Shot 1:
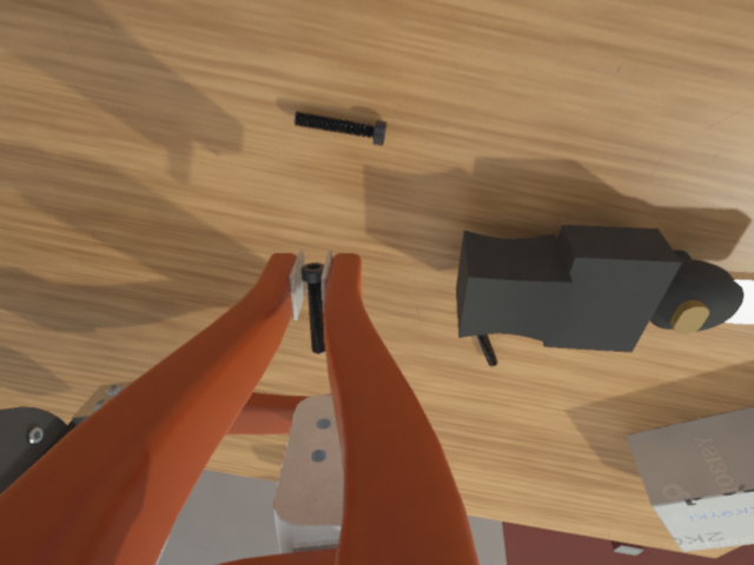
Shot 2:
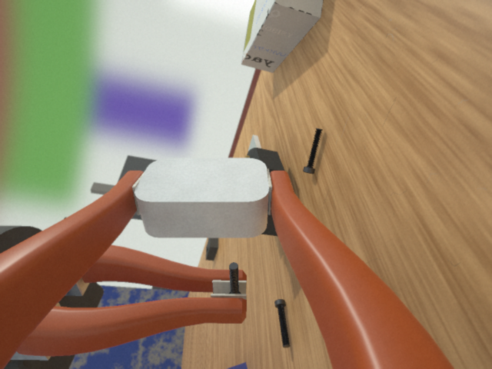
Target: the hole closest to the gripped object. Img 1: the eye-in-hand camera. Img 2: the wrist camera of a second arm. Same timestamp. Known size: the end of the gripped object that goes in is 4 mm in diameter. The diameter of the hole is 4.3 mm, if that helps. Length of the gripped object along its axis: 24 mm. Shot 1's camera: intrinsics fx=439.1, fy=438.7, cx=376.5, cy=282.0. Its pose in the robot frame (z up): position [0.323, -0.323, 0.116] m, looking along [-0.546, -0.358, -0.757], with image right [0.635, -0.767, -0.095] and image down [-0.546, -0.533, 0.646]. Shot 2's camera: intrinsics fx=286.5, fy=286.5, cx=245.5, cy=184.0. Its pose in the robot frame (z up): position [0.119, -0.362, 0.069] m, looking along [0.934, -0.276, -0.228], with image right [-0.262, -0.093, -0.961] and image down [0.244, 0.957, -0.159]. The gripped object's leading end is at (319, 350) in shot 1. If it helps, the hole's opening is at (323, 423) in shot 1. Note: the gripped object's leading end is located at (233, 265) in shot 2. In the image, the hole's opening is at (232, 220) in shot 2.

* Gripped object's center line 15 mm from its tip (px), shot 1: (315, 299)
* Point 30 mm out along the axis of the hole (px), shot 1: (318, 334)
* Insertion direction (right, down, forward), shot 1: [-0.01, 0.90, 0.43]
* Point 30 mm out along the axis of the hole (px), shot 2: (234, 273)
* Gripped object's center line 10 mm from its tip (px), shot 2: (234, 280)
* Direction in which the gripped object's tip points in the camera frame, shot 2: [0.00, -0.82, -0.57]
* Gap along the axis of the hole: 25.1 mm
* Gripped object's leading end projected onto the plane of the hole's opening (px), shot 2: (232, 220)
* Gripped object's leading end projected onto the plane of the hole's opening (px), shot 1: (323, 423)
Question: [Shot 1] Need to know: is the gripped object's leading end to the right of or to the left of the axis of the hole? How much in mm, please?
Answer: 0.0 mm
